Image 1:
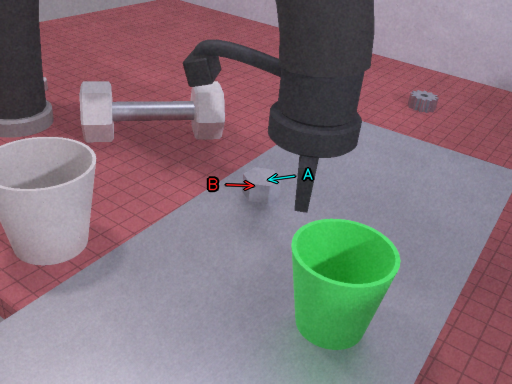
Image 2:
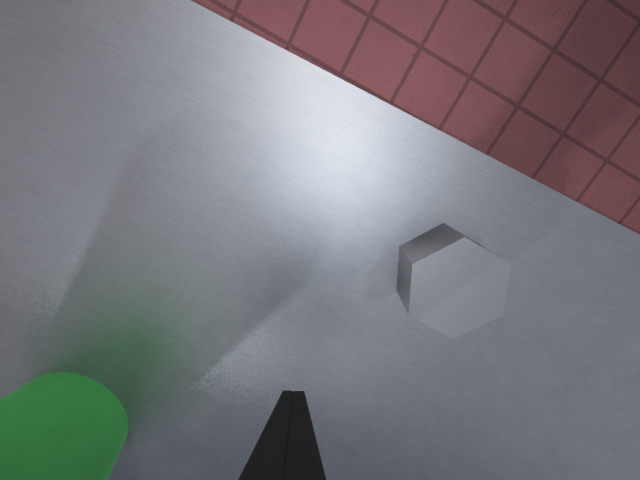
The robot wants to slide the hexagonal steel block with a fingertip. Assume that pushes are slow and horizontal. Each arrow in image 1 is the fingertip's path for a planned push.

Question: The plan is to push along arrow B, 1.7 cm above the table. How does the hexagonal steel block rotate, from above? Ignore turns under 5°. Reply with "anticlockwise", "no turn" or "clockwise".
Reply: anticlockwise
